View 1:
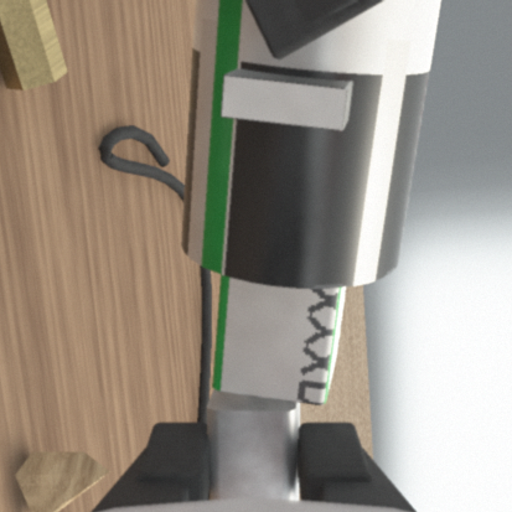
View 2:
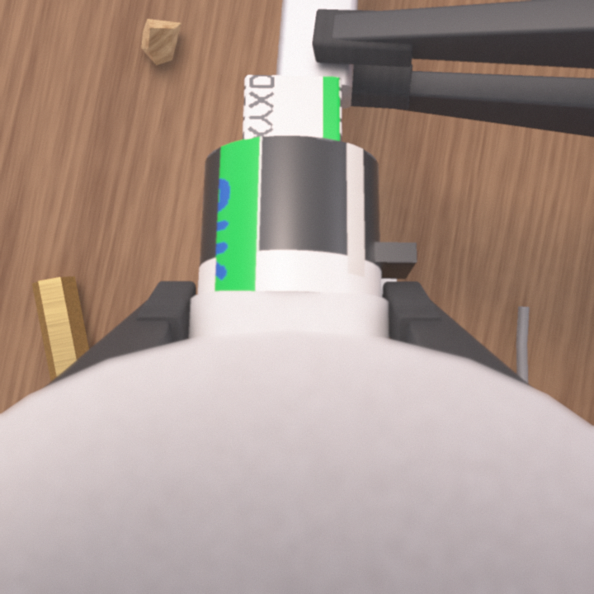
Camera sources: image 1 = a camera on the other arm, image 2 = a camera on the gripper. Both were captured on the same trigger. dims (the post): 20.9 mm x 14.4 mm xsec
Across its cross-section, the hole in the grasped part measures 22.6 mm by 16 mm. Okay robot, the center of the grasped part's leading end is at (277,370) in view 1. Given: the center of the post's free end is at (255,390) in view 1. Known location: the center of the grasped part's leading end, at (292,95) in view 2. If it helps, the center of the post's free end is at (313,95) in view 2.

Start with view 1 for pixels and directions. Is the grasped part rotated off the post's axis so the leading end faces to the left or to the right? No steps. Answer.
left
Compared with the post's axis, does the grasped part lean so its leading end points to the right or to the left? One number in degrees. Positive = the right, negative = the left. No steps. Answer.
-5
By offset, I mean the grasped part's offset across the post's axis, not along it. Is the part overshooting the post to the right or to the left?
right
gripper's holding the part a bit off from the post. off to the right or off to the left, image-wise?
to the right
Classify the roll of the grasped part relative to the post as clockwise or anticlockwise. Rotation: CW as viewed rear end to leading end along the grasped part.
clockwise
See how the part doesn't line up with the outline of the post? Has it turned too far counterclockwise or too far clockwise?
clockwise
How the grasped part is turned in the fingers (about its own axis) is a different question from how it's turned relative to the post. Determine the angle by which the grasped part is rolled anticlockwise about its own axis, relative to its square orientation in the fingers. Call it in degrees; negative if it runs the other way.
0
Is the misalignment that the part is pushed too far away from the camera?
Yes
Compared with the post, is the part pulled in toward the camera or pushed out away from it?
Pushed out
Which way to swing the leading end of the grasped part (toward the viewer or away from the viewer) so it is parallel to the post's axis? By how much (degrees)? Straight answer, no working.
toward, 4 degrees
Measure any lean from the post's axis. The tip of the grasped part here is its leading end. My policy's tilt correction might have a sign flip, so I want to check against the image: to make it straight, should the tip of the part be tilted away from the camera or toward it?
The tip should be tilted toward the camera.
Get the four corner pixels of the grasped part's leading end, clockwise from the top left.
(236,339), (336,353), (324,407), (210,390)
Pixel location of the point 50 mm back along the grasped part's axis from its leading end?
(310,62)
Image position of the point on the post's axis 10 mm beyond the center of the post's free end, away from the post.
(255,332)
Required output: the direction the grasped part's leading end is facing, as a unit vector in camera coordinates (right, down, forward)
[-0.09, 0.89, 0.44]
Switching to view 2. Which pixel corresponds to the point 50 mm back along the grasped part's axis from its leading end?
(290,269)
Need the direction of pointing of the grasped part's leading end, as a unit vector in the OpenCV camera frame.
[0.01, -0.97, 0.25]
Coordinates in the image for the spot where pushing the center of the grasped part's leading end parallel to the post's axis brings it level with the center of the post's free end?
(293,89)
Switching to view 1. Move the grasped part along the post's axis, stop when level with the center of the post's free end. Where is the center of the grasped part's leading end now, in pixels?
(277,380)
